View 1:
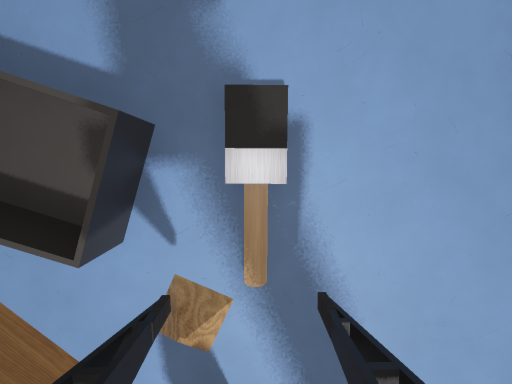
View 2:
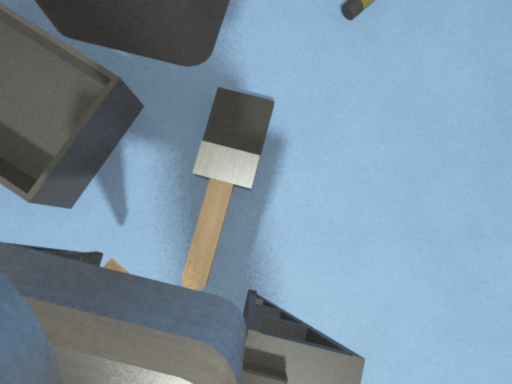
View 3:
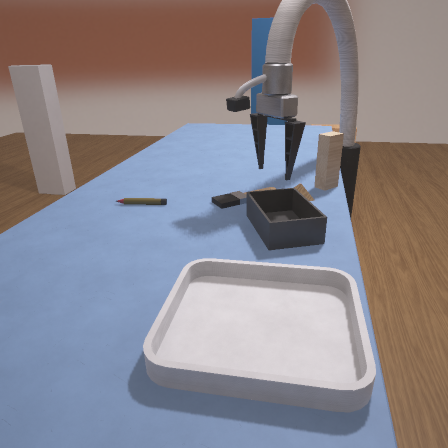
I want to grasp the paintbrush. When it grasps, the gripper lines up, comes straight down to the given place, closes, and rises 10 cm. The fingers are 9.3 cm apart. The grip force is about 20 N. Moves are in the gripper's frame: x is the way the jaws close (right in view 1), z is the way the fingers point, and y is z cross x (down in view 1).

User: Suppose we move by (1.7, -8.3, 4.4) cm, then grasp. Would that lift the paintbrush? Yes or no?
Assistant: Yes

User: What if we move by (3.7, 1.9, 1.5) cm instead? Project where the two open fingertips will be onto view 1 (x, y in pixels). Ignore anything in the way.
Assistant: (232, 315) and (364, 312)

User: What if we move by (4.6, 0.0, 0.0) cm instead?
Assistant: (243, 301) and (390, 299)

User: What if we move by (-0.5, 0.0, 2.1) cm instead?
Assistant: (174, 286) and (302, 284)
